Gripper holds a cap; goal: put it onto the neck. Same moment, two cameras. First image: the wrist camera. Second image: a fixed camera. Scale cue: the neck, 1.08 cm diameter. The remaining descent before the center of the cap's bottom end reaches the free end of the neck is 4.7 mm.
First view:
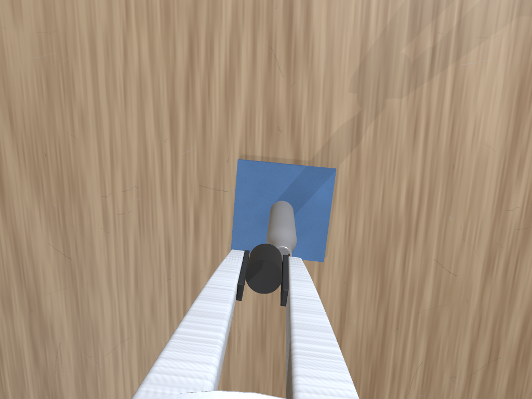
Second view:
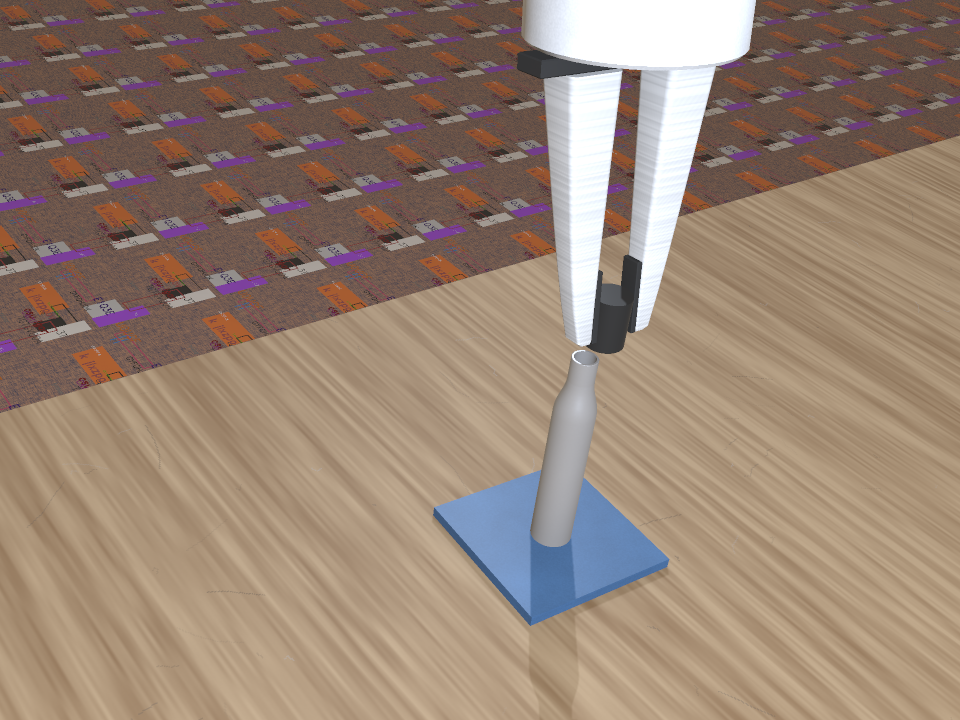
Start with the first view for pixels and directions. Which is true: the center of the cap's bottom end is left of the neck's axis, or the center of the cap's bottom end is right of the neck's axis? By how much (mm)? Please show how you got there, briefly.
Leading end at x=265, y=258, neck at x=281, y=256
Gap along the axis ≈ 4.7 mm
Pushed straight on, it lands at x=266, y=255
Its miss has a component of 15.4 px left
Scale that way ≈ 1.98 px/mm
Offset = 15.4 / 1.98 = 7.8 mm
Answer: Left, 7.8 mm

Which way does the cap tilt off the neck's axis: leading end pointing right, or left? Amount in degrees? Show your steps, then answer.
Leading end at x=265, y=258
20 mm back along its center line: x=263, y=275
If it were straight, that would be at x=263, y=275
The difference has a component of 0.2 px right
At about 2.26 px/mm, that's 0.2 / 2.26 = 0.1 mm
Its tail end leans asin(0.1 / 20) = 0° that way
Answer: 0°
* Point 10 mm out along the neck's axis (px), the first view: x=281, y=264
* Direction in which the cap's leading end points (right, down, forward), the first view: [0.05, -0.22, 0.97]
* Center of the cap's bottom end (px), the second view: x=602, y=342
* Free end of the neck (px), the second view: x=585, y=357
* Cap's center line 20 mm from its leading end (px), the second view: x=612, y=297
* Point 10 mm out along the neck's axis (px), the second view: x=589, y=335
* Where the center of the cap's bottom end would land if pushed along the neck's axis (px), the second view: x=600, y=352

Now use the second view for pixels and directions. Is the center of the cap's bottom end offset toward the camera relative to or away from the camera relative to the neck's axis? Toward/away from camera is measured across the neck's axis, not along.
Away

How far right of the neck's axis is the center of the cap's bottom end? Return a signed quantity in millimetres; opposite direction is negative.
5.4

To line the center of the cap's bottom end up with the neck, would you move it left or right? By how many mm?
Left, 5.4 mm
